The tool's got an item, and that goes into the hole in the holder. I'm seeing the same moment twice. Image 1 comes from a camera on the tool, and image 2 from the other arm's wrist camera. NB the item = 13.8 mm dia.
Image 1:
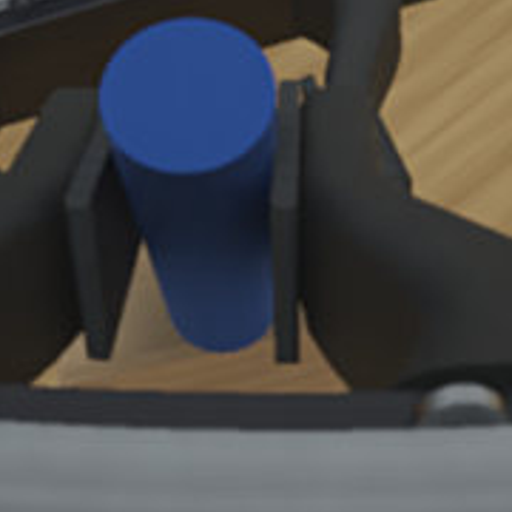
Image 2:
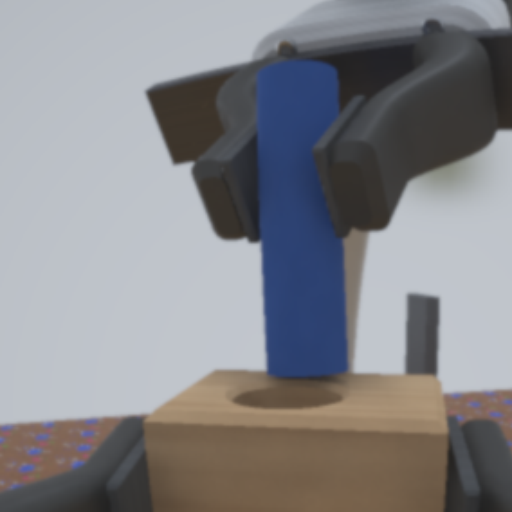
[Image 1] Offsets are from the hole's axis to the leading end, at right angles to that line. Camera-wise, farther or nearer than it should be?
Nearer
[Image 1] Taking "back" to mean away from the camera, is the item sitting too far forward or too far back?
too far forward
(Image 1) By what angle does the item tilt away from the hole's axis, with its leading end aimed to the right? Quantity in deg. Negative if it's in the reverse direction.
-3
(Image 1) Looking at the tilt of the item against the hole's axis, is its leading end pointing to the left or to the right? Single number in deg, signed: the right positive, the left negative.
-3
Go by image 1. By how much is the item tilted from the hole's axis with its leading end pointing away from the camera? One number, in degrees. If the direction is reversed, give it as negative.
6
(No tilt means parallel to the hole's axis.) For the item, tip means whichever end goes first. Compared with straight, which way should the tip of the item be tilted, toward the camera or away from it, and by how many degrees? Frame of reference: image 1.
Toward the camera, 6°
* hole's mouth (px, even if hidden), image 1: (213, 220)
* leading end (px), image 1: (222, 300)
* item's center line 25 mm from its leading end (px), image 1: (209, 223)
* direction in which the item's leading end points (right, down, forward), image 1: [0.00, 0.51, 0.86]
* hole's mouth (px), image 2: (287, 393)
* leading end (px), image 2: (307, 371)
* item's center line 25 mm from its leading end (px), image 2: (301, 223)
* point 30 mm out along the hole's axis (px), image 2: (286, 191)
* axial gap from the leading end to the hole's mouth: 0.9 mm
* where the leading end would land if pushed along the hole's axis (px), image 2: (307, 376)
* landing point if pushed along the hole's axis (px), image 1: (223, 302)
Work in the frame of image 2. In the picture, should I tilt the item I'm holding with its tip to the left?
Yes
